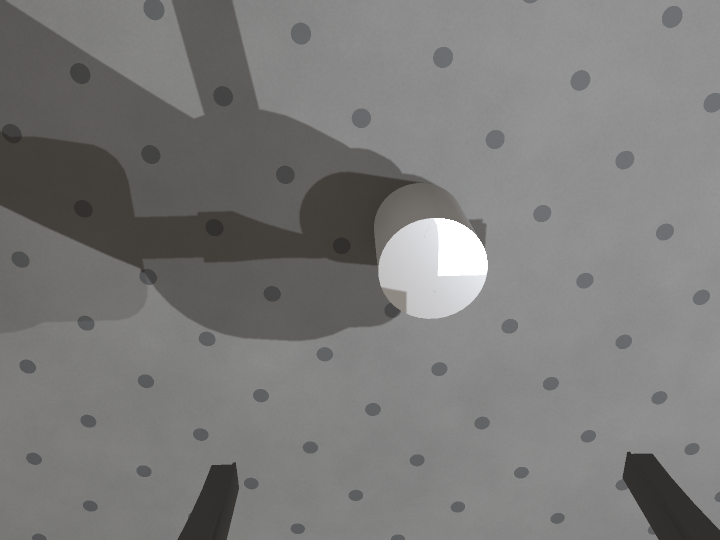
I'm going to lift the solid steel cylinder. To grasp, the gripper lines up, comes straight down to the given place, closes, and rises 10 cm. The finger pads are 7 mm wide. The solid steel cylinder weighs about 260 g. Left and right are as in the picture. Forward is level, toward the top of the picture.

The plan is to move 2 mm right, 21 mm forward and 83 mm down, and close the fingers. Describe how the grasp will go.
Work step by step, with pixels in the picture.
Open fingertips: (285, 240) and (534, 234)
Their height above the table: 23 mm
Way in: clear.
The fingers overlap it by 16 mm from their tips.
Width at the pads: 32 mm
Once gripped, the pads press on it about 5° from head-on.
Weight: about 260 g
Center of mass: (425, 246), 5 mm horizontally from the middle of where it's gripped
The pads can hold that.
Answer: It's held firmly, and lifts cleanly.
